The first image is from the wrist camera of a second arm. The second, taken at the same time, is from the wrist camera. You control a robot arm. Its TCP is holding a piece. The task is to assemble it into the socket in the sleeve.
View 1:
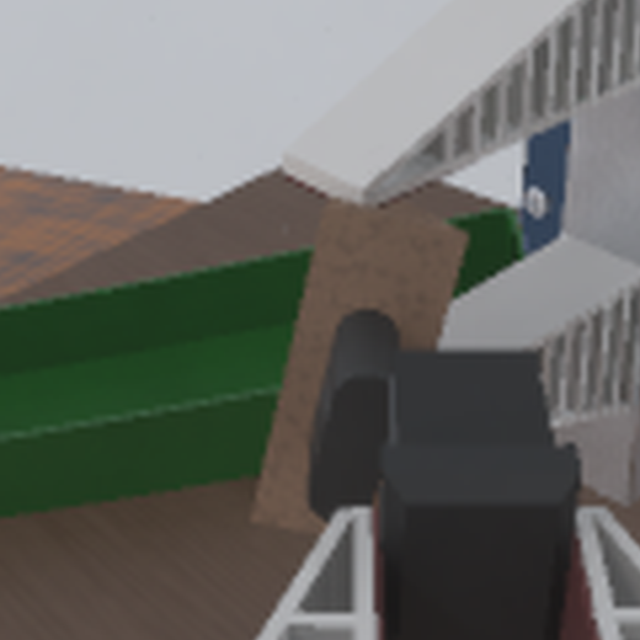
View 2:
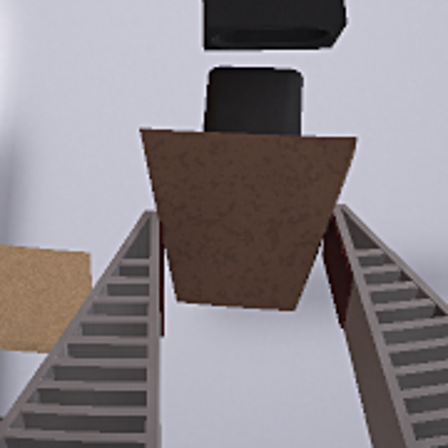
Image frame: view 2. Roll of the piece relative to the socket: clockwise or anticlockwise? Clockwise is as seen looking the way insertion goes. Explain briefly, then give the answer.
Across its tip, its midline runs from (211, 71) to (300, 73)
Matched to the socket, that would run from (211, 68) to (300, 76)
So it's rolled about 11° anticlockwise
So: anticlockwise
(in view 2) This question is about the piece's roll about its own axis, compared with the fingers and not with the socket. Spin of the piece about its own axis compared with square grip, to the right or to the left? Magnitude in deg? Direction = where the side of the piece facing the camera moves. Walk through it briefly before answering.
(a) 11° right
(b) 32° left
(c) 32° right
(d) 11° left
Across its tip, its midline runs from (211, 71) to (300, 73)
Square in the fingers, that would run from (211, 68) to (300, 76)
So it's rolled about 11° to the left
So: d
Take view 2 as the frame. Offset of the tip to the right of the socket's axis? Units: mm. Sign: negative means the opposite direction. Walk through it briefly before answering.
Tip at (255, 72), socket at (273, 39)
Gap along the axis ≈ 3.6 mm
Pushed straight in, it lands at (254, 56)
Its miss has a component of 19.1 px to the left
Scale that way ≈ 4.91 px/mm
Offset = 19.1 / 4.91 = 3.9 mm
So: -3.9
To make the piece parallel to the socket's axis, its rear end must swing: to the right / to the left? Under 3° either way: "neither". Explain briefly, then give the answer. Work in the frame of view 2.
Tip at (255, 72)
30 mm back along its center line: (244, 215)
If it were straight, that would be at (262, 216)
The difference has a component of 17.2 px to the left
At about 5.07 px/mm, that's 17.2 / 5.07 = 3.4 mm
Its rear end leans asin(3.4 / 30) = 7° that way, so its tip points to the right
So: right
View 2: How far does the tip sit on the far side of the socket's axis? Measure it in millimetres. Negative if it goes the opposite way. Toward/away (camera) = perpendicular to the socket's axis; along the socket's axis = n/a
10.1
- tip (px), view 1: (353, 452)
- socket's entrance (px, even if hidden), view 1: (456, 454)
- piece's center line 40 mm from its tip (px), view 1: (357, 295)
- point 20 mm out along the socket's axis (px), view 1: (444, 348)
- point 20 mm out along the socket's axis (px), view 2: (278, 139)
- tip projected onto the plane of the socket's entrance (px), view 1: (353, 473)
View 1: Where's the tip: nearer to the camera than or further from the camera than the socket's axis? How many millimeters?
further, 1.6 mm
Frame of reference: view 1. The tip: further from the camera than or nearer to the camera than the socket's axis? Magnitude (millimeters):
further, 1.6 mm
